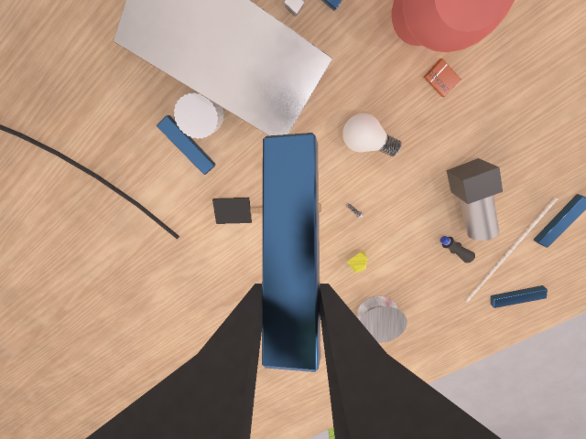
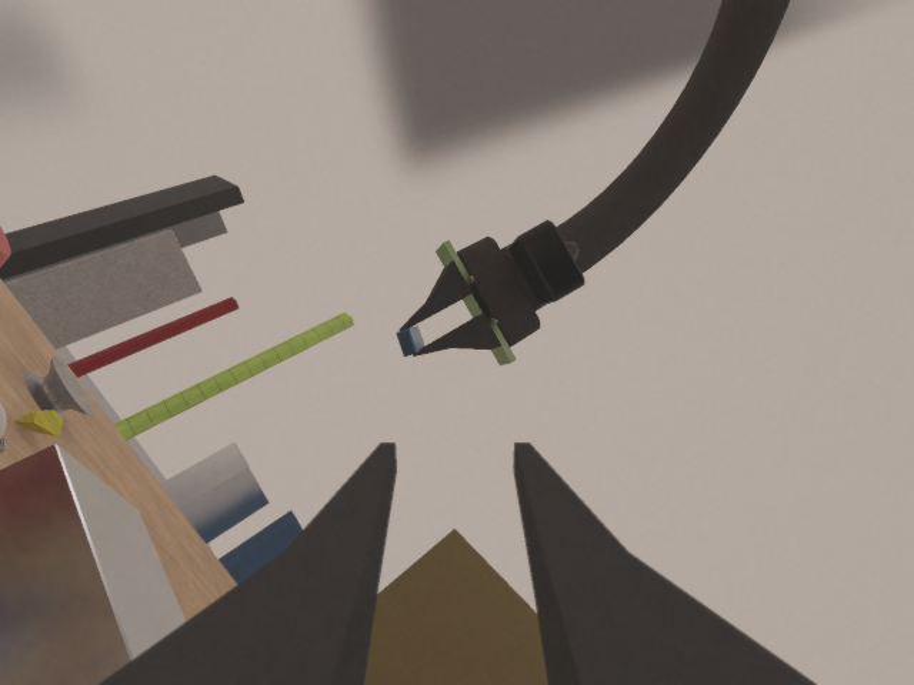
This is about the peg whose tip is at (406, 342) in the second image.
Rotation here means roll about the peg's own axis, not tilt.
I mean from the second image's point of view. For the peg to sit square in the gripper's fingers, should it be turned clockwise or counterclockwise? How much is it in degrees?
counterclockwise, 11 deg
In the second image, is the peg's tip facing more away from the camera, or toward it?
toward
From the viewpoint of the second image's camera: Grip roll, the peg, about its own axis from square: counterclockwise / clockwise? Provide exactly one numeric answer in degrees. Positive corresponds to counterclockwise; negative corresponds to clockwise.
-11
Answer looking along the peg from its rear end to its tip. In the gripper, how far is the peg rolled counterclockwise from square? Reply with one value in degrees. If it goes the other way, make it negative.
11
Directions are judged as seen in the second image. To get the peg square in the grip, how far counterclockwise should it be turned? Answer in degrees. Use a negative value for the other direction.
11
